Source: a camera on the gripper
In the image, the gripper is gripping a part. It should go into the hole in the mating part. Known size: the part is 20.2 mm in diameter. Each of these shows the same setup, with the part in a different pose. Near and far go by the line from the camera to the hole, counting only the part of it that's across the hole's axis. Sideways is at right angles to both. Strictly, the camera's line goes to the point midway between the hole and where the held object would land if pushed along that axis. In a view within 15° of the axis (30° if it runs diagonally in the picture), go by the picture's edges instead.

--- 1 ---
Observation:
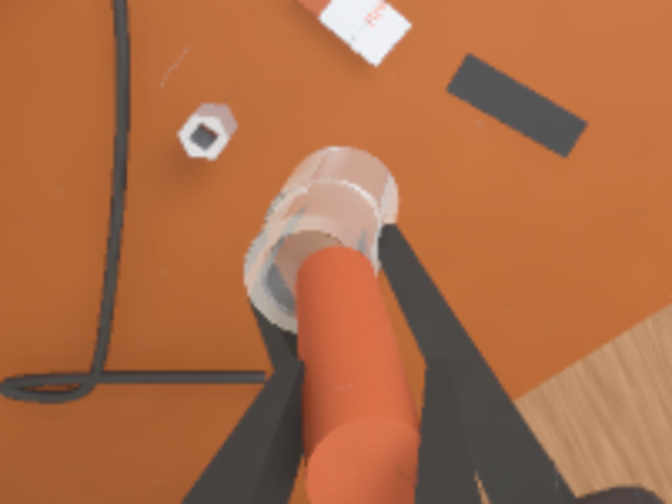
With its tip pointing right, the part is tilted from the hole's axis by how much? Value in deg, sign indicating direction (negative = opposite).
-10.9

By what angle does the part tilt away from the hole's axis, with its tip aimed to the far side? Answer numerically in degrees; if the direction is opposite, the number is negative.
+6.4

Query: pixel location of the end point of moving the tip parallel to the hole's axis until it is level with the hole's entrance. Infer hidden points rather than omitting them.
[338, 275]

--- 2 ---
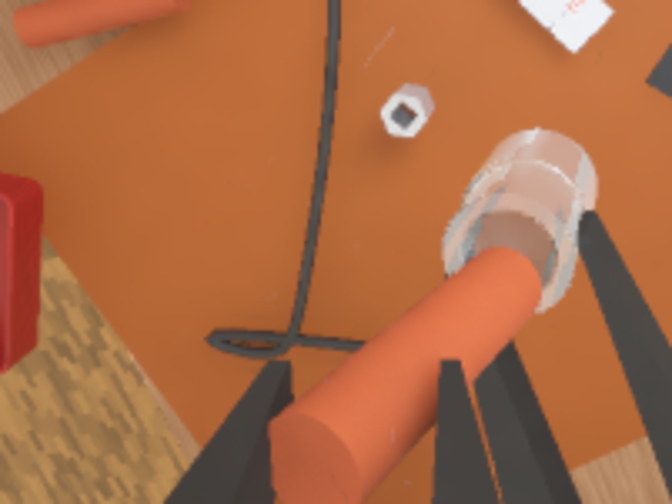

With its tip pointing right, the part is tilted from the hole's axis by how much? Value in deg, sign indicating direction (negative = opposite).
+13.1

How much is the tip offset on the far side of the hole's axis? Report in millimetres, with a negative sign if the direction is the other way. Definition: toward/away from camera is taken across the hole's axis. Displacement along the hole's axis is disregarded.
+5.3

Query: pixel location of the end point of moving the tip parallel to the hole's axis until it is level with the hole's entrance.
[507, 277]

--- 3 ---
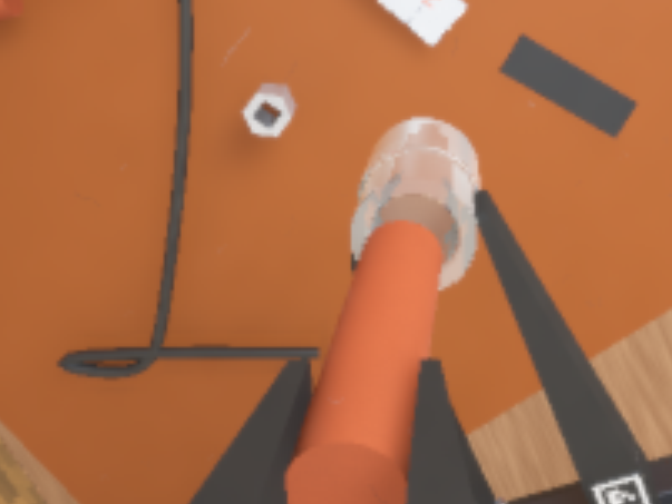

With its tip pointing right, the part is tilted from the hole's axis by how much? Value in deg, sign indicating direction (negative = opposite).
+1.8

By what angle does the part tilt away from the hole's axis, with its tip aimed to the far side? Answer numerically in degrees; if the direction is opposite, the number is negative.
-5.7

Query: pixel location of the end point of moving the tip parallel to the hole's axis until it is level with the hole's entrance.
[405, 237]

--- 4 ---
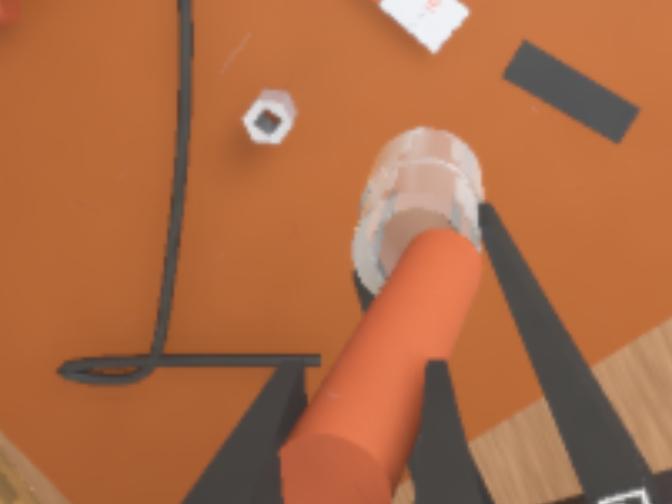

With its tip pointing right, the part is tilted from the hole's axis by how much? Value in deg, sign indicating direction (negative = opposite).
+11.7

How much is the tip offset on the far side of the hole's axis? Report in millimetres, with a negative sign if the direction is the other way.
-1.5

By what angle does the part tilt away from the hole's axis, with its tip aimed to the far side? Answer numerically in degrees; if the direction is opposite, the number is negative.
-4.5

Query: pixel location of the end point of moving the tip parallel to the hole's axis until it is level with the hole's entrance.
[443, 249]
